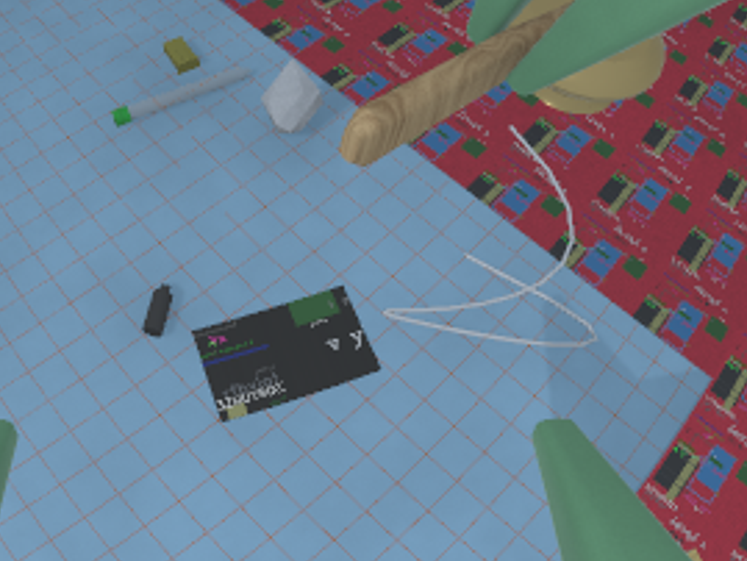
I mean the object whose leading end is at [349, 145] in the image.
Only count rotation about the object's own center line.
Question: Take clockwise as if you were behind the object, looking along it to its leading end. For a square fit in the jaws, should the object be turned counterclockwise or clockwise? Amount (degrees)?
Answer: counterclockwise, 18 degrees

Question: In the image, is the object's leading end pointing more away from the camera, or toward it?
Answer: toward
